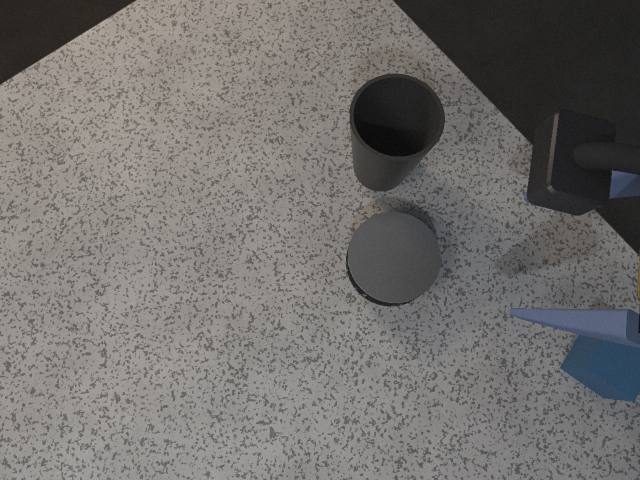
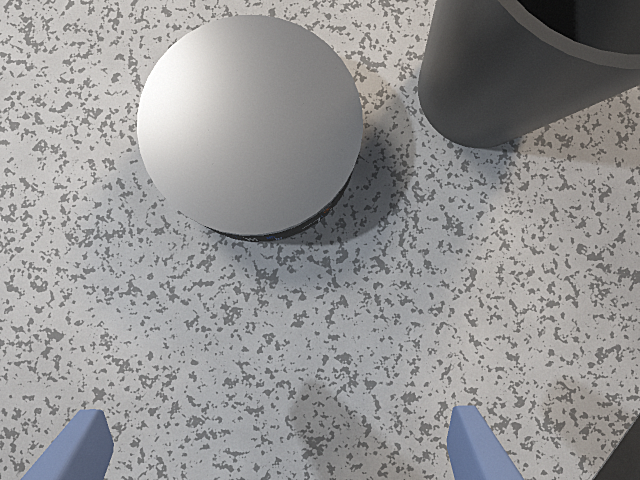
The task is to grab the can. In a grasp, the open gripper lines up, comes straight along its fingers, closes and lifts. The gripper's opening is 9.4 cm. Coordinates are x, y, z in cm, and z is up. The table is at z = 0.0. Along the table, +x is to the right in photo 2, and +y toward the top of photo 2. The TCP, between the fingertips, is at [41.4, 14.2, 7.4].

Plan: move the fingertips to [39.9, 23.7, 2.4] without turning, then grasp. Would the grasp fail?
No.

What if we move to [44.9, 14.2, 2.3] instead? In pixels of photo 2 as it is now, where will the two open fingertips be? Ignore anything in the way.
[256, 387] and [501, 385]

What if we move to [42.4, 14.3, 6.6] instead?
[154, 414] and [473, 411]

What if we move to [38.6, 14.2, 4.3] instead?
[62, 400] and [340, 398]

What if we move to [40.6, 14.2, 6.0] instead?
[101, 412] and [408, 409]

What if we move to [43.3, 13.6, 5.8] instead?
[192, 430] and [495, 427]
